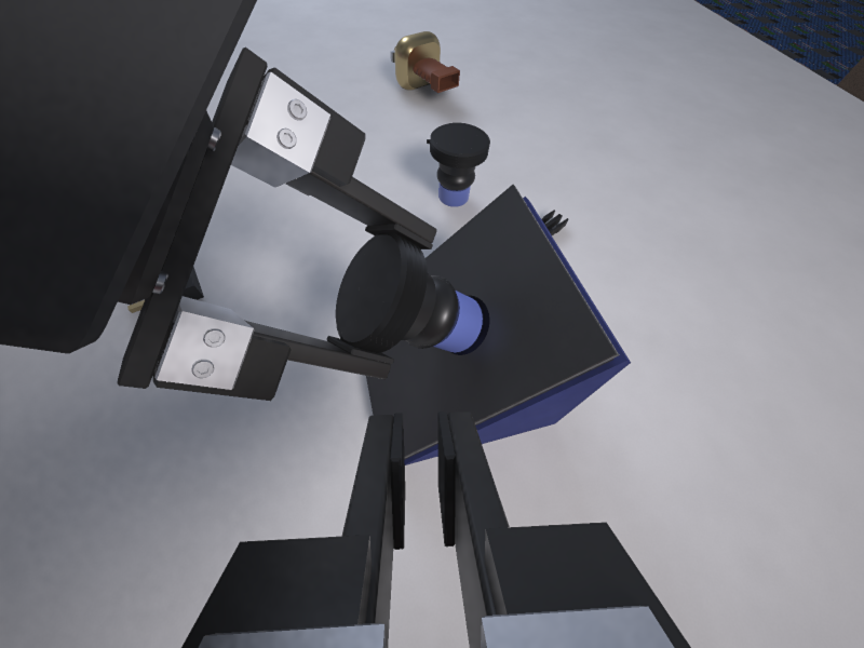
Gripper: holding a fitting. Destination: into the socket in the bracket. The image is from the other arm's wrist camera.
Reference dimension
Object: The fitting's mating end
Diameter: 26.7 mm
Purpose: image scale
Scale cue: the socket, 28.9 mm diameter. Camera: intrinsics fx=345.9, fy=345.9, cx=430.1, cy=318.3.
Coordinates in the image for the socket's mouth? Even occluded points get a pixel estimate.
[463, 324]
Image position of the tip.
[460, 324]
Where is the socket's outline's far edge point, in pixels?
[441, 316]
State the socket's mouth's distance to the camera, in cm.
16.3 cm
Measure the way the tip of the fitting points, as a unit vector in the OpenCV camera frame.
[0.72, 0.27, 0.64]
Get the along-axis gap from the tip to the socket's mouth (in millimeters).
1.5 mm
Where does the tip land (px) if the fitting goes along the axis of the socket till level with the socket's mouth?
[462, 325]
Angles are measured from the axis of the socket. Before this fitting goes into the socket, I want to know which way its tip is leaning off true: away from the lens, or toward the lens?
Toward the lens
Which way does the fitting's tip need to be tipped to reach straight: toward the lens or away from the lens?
Away from the lens, by 6.4°.
